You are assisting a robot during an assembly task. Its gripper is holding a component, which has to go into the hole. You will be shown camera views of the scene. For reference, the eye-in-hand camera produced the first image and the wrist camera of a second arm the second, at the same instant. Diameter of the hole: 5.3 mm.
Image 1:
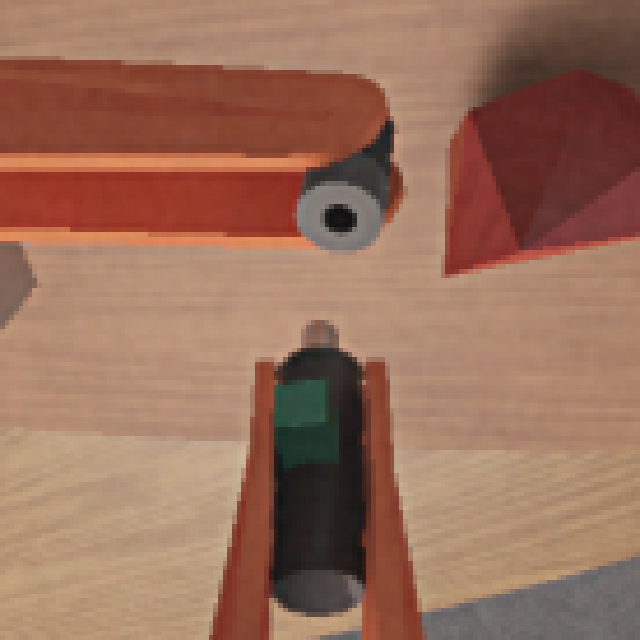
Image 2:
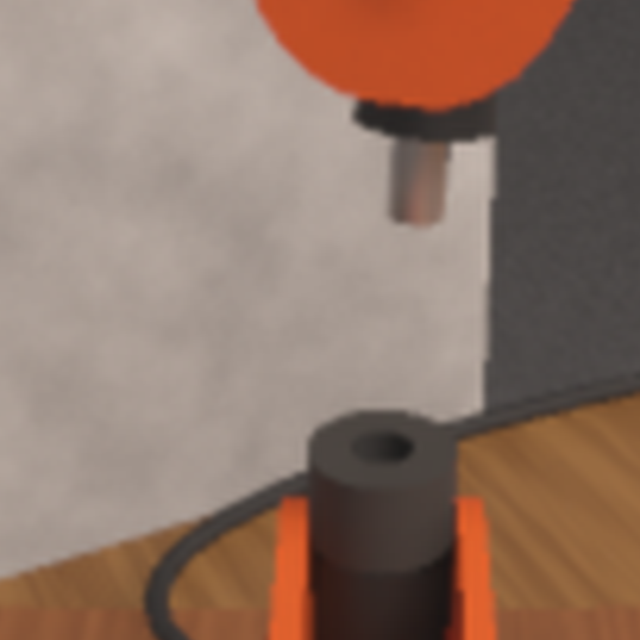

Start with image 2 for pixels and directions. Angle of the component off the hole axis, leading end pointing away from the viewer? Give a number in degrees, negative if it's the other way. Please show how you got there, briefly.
If it were straight, the component would be seen about 66° from end-on
It's seen about 73° from end-on
Its tail end leans 73 - 66 = 7° away from the viewer, so its leading end points toward the viewer
Answer: -7
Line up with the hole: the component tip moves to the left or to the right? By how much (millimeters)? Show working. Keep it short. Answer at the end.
Leading end at [413, 217], hole at [382, 447]
Gap along the axis ≈ 21.3 mm
Pushed straight in, it lands at [409, 451]
Its miss has a component of 26.9 px to the right
Scale that way ≈ 11.99 px/mm
Offset = 26.9 / 11.99 = 2.2 mm
Answer: Left, 2.2 mm
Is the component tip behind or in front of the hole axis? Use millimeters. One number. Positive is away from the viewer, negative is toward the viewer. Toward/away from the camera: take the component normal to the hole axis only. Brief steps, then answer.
Image 2: leading end at [413, 217], hole at [382, 447]
Image 1: leading end at [319, 332], hole at [339, 219]
Let g be the gap along the axis, d the offset away from image 2's camera, and s the offset to the right in image 2
s ≈ 2.2 mm
In image 2 it looks 17.8 mm out along the axis: 0.85 g + 0.53 d - 0.01 s = 17.8
In image 1 it looks 0.2 mm across the axis (right is positive): 0.95 d + 0.31 s = 0.2
Solving: g = 21.3 mm, d = -0.5 mm
Answer: -0.5
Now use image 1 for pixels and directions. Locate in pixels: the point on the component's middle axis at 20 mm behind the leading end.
[319, 454]
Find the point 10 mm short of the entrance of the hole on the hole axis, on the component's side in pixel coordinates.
[331, 263]
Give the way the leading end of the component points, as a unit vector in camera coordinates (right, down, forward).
[0.07, -0.67, 0.74]
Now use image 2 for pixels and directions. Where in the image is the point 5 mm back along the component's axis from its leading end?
[420, 155]
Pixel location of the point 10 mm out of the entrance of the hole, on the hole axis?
[383, 342]
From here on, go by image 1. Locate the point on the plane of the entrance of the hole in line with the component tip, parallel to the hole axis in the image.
[338, 231]
